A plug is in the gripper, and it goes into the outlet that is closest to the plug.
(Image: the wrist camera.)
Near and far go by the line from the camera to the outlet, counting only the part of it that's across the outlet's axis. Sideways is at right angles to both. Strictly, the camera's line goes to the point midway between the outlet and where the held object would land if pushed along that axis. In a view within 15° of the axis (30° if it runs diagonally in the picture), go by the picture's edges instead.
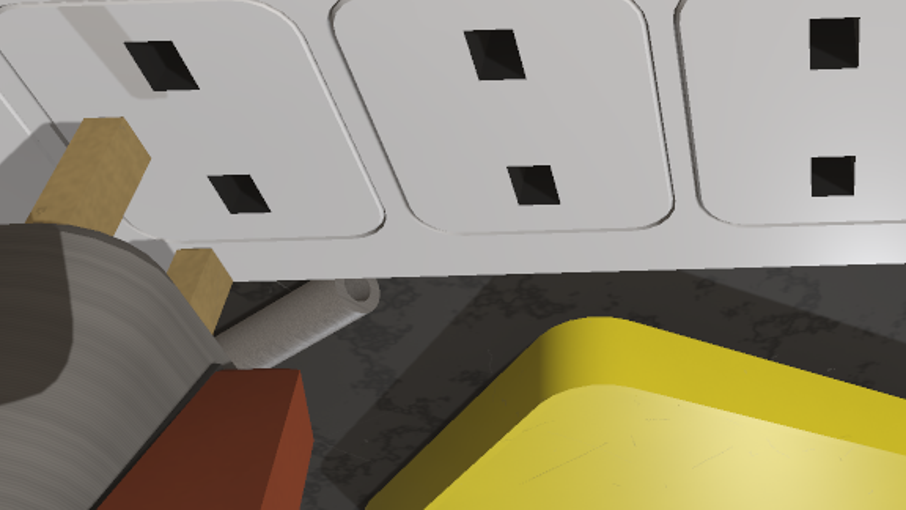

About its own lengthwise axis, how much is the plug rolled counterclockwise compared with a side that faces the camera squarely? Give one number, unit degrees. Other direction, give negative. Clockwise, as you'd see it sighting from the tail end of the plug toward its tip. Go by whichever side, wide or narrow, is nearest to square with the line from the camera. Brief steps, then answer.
Across its tip, its midline runs from [148, 203] to [184, 201]
Square to the camera, that would run from [146, 196] to [185, 208]
So it's rolled about 36° counterclockwise
=> 36
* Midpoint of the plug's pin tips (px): [166, 202]
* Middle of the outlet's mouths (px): [203, 134]
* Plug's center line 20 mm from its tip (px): [88, 372]
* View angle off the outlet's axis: 54°
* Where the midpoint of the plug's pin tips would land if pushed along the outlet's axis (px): [198, 134]
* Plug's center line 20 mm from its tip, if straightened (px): [87, 372]
